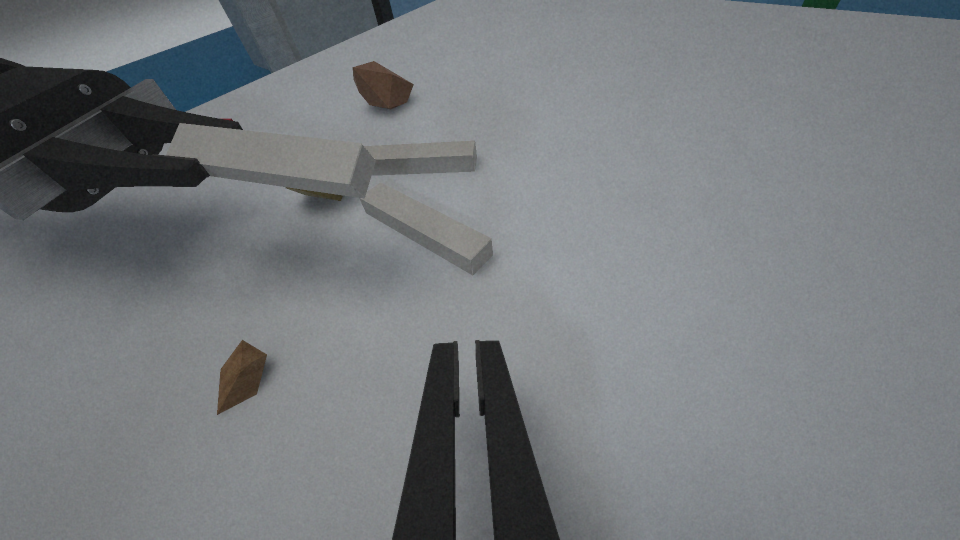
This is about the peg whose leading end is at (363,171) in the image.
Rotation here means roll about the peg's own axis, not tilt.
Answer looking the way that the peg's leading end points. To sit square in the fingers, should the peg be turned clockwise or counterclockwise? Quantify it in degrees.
25.3° counterclockwise
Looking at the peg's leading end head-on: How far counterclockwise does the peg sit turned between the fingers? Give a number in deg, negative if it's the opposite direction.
25.3
